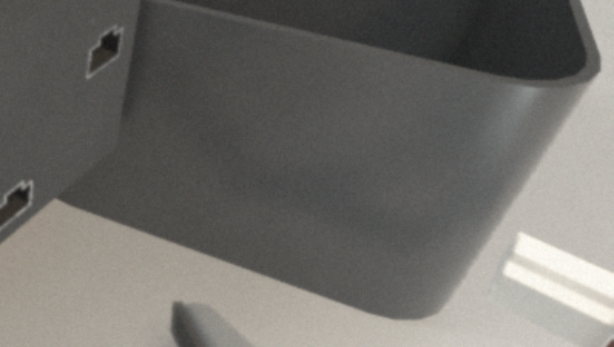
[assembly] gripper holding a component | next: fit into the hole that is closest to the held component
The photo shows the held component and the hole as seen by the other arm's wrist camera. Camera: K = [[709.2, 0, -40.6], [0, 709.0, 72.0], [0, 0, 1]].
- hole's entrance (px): [104, 52]
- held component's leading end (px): [501, 264]
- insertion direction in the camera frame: [-0.71, -0.41, 0.57]
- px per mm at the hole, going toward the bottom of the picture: 4.3
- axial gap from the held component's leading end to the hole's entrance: 83 mm
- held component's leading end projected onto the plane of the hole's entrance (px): [91, 62]
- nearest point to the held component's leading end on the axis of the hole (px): [509, 246]

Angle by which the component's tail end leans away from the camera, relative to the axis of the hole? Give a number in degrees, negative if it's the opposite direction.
1

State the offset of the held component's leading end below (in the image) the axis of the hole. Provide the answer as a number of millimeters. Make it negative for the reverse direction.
3

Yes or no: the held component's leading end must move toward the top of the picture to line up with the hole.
yes

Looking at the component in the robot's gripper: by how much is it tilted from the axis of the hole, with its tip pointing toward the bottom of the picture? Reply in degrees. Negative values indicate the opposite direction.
1

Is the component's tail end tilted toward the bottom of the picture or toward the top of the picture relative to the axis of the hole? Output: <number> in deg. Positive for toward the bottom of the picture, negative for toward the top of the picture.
-1

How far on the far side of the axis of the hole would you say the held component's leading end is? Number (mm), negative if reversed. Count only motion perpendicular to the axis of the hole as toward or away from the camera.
-4
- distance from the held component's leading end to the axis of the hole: 5 mm
